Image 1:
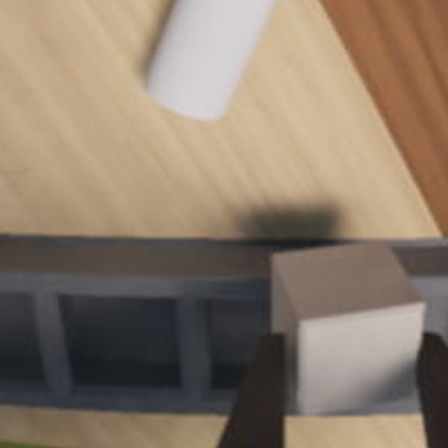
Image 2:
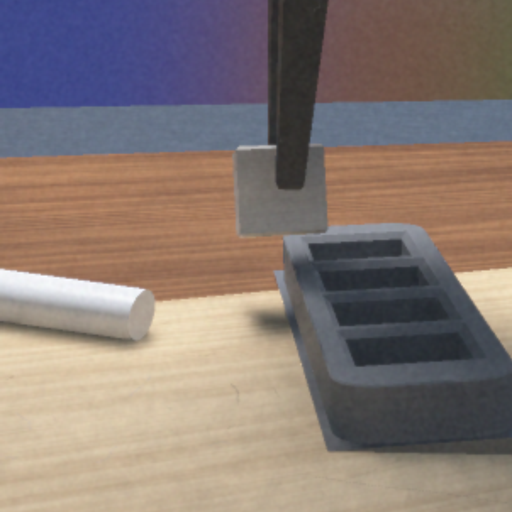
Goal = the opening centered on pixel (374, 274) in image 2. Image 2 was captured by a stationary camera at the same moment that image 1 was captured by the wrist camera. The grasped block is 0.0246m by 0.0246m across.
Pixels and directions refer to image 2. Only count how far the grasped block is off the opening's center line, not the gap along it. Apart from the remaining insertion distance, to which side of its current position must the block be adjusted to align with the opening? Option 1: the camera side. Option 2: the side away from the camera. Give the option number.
1
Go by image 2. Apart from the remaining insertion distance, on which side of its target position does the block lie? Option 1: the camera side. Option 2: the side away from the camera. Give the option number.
2
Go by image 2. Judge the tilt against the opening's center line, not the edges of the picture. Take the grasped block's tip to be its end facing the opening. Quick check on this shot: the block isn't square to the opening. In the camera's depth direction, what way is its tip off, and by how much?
Toward the camera, 13°
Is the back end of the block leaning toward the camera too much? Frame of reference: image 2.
No
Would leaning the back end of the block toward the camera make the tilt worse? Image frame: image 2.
No
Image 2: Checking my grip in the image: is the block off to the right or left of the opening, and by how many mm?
Left, 25.9 mm
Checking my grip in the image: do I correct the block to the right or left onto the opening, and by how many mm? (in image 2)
Right, 25.9 mm
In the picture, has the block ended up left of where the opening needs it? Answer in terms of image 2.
Yes
